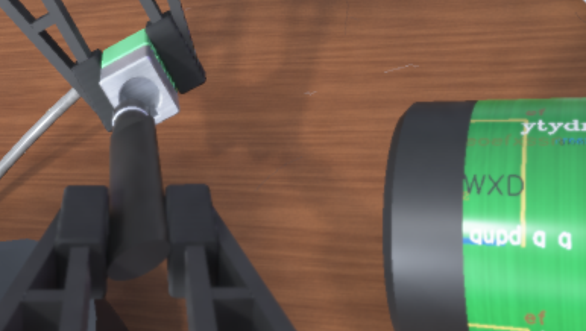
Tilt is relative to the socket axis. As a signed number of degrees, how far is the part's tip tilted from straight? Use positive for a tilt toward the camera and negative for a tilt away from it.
-2°
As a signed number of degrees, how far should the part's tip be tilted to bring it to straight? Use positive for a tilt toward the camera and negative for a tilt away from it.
+2°
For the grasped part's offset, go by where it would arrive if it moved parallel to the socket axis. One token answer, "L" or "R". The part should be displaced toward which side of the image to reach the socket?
R
